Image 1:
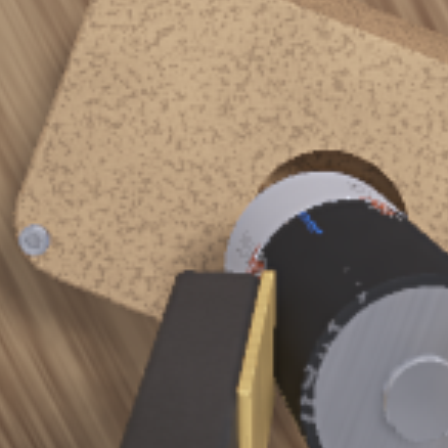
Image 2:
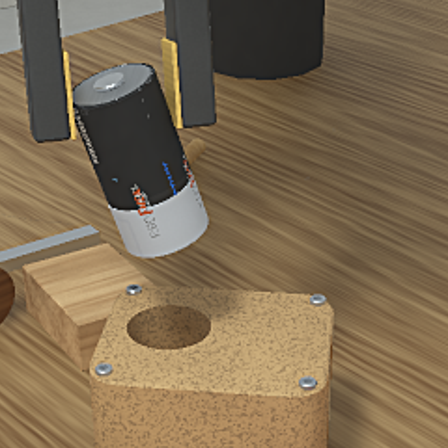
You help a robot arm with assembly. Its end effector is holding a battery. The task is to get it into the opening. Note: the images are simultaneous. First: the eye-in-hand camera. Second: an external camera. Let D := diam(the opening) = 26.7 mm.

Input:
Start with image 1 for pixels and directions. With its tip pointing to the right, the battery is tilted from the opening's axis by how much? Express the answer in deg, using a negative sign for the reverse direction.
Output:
-17
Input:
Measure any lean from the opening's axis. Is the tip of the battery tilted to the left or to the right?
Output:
The tip is tilted to the left.
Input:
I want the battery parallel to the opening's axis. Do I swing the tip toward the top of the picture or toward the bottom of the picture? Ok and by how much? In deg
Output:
down, 1 deg
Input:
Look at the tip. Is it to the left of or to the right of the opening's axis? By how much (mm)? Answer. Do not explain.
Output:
right, 0.3 mm
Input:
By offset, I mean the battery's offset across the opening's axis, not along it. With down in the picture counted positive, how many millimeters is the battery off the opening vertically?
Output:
-3.9 mm
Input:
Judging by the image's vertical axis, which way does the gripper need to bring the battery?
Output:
Down
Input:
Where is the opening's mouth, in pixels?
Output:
(328, 229)
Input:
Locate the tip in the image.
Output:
(316, 262)
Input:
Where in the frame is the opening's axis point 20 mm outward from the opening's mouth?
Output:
(320, 260)
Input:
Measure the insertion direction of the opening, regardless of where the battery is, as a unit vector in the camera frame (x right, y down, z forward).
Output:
[0.09, -0.08, 0.99]
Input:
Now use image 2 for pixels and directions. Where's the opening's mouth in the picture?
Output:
(168, 326)
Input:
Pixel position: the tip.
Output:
(167, 233)
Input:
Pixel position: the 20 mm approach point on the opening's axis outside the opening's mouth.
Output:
(167, 271)
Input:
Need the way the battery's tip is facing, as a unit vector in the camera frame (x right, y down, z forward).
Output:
[0.30, 0.80, 0.52]
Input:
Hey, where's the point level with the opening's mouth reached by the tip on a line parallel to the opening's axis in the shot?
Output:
(170, 333)
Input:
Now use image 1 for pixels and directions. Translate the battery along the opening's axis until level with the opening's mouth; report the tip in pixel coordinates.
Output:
(330, 206)
